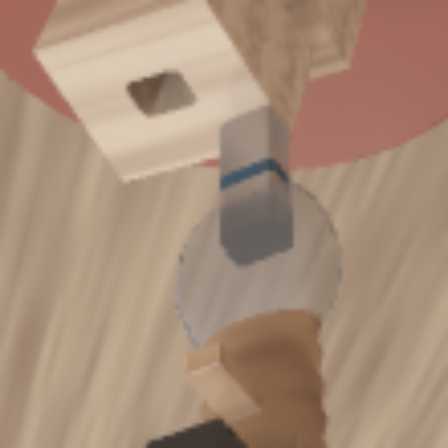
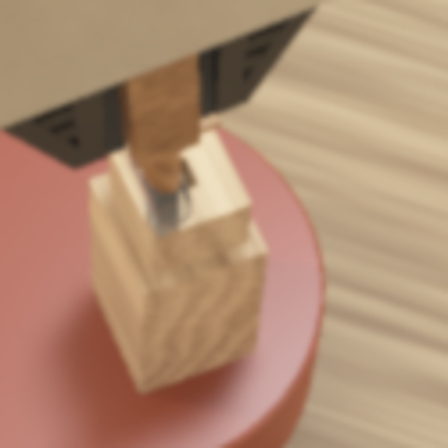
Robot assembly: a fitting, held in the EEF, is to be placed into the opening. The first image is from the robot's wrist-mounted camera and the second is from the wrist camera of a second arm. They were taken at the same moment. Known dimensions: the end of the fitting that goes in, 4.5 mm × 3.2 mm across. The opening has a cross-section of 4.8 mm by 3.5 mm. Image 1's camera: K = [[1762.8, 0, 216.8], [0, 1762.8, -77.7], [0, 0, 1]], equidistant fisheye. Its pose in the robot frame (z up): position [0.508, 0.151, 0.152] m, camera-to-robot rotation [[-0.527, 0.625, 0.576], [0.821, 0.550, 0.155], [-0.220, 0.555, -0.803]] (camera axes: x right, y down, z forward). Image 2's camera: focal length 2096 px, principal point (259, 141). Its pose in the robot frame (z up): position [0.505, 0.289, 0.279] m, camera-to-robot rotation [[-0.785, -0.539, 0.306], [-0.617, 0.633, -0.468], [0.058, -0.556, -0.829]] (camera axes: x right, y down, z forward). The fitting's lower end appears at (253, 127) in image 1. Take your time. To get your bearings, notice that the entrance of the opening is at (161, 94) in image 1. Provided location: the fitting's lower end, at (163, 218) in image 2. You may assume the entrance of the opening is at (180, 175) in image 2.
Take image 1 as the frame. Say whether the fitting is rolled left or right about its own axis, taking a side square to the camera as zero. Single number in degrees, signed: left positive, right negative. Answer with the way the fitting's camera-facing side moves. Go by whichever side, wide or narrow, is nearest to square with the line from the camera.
28

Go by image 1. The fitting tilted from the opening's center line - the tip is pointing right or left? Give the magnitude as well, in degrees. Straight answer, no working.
13 degrees left

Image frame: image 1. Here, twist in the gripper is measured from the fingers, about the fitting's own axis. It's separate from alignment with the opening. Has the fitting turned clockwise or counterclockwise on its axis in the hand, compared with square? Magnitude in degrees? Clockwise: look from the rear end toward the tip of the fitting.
0 degrees

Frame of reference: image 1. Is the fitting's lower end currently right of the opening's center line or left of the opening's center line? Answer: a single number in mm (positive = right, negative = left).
7.1

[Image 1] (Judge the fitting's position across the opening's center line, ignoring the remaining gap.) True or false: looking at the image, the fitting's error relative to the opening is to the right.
True
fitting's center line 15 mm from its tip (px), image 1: (258, 280)
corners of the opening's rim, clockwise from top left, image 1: (122, 84), (177, 68), (200, 103), (145, 119)
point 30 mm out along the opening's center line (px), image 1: (41, 403)
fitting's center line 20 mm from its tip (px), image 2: (158, 161)
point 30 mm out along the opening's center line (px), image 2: (187, 32)
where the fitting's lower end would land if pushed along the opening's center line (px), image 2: (163, 220)
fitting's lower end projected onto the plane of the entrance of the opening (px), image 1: (255, 121)

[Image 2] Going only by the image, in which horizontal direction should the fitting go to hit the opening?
Rightward

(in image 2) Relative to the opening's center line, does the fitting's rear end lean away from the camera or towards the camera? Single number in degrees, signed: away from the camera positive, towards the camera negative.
-13

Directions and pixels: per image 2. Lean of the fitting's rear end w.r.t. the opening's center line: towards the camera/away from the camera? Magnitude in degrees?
13 degrees towards
